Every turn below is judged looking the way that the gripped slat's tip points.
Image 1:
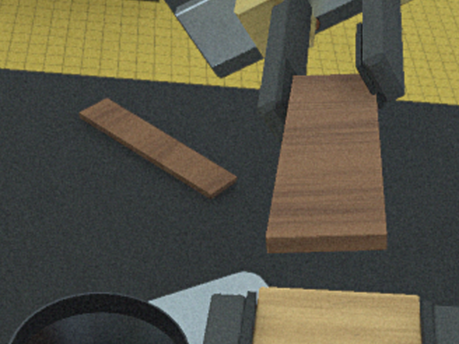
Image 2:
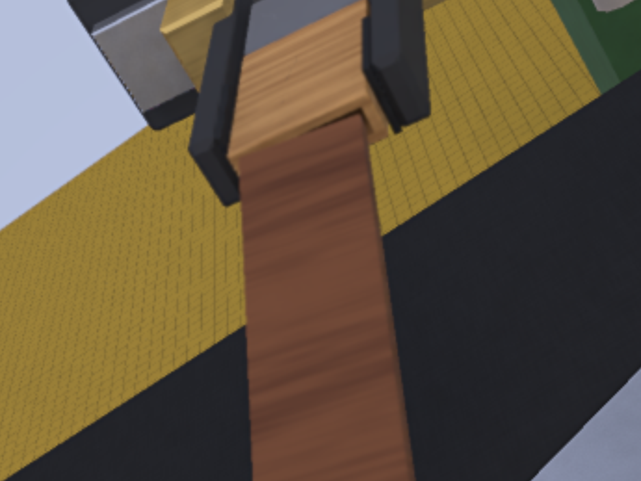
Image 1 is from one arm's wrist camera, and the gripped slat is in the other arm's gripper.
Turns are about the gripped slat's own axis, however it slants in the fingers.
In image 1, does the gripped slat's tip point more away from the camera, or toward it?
toward
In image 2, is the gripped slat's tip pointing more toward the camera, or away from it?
away
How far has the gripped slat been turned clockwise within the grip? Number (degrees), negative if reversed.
-24.4
